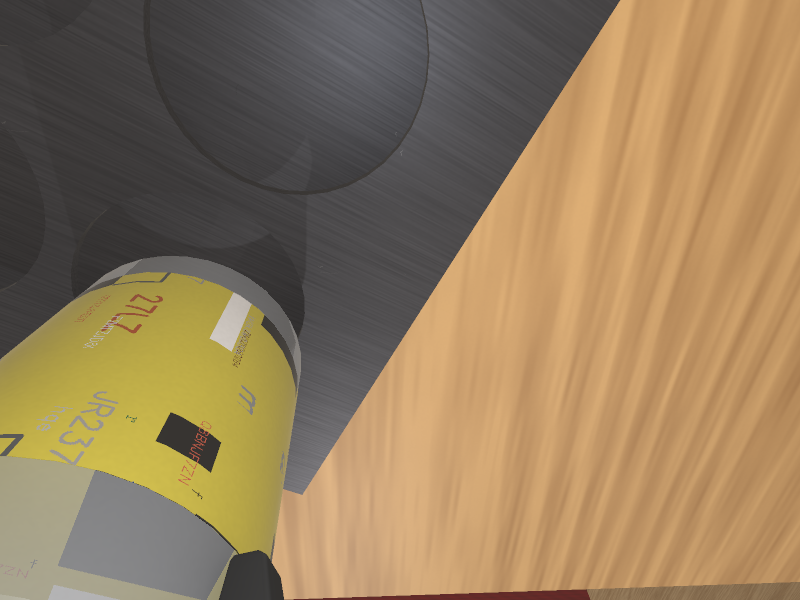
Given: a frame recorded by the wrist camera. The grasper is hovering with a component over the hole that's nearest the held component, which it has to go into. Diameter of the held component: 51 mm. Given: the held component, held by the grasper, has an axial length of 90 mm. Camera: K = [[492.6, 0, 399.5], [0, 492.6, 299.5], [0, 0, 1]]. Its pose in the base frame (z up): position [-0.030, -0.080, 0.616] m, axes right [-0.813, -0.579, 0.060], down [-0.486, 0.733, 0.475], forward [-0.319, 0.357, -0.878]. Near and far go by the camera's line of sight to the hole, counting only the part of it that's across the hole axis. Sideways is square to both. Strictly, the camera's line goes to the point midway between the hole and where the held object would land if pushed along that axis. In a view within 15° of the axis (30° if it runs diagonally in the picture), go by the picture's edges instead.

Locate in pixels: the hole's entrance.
[191, 302]

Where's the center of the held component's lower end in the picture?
[191, 356]

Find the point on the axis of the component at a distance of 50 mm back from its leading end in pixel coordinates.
[90, 537]

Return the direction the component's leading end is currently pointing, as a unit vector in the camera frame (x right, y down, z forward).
[-0.10, -0.41, 0.91]

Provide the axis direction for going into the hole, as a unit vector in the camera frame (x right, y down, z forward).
[-0.06, -0.47, 0.88]

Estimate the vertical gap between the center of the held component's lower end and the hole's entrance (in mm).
12.3 mm

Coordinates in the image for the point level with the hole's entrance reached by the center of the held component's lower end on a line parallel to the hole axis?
[206, 328]

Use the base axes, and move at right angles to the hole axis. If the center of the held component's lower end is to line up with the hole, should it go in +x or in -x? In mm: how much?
+x, 6.2 mm

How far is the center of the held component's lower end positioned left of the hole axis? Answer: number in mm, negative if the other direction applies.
-6.2

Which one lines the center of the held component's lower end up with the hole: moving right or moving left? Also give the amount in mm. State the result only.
Left, 6.2 mm

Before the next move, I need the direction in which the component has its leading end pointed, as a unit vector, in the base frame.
[-0.01, 0.08, -1.00]

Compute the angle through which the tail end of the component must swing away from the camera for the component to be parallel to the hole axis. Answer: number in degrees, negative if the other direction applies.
5

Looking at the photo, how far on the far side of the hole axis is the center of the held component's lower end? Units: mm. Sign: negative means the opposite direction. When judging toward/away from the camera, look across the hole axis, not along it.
5.2

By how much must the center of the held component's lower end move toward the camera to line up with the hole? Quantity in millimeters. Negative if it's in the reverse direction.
5.2

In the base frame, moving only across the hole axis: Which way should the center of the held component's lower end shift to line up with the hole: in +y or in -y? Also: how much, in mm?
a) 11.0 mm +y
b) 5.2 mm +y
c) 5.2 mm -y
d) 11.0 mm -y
c

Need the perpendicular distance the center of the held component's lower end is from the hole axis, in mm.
8.1 mm
